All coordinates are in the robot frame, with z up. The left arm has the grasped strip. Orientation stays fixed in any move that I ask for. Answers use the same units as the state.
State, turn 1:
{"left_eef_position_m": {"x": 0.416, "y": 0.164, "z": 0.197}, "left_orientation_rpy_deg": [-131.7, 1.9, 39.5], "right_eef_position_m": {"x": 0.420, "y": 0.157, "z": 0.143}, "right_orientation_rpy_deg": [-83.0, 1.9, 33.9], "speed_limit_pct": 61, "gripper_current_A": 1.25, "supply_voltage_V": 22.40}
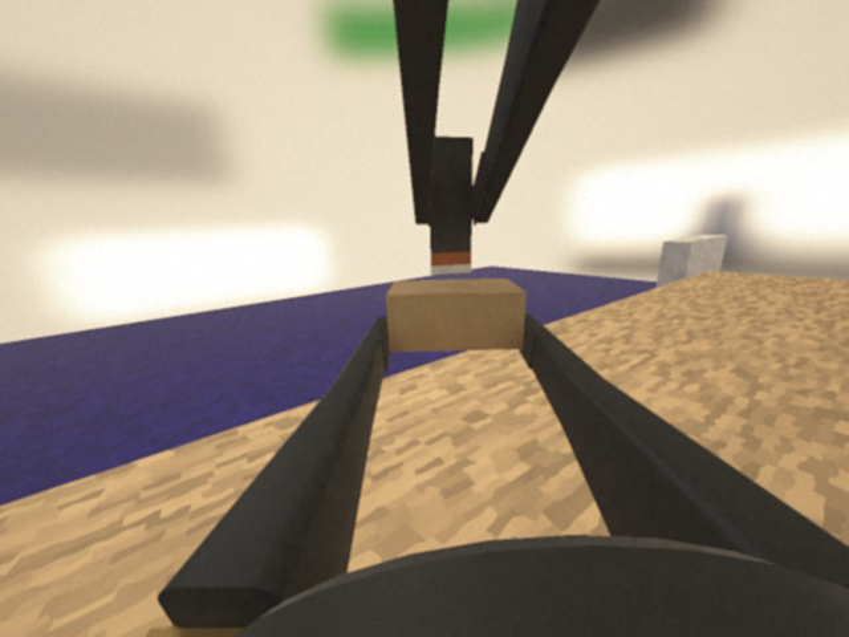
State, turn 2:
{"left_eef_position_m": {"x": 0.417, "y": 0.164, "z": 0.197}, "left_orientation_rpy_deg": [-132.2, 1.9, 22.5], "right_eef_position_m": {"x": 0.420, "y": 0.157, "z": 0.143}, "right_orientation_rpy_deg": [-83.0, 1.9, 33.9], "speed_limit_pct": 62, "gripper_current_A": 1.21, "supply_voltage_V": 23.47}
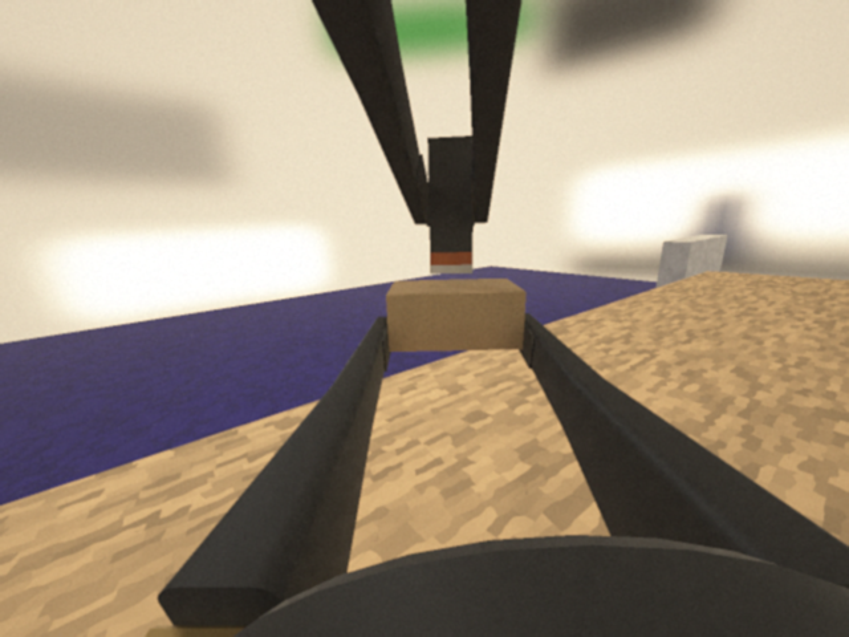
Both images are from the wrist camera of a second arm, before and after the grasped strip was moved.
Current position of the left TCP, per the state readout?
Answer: {"x": 0.417, "y": 0.164, "z": 0.197}
